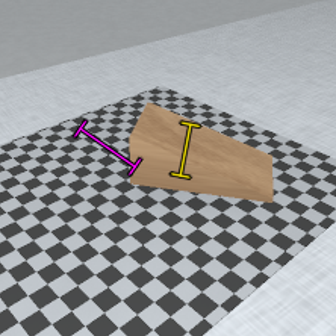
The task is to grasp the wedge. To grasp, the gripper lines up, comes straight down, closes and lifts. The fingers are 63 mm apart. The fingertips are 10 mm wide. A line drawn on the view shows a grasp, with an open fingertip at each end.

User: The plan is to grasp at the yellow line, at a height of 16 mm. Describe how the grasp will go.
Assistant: It's held firmly, and lifts cleanly.
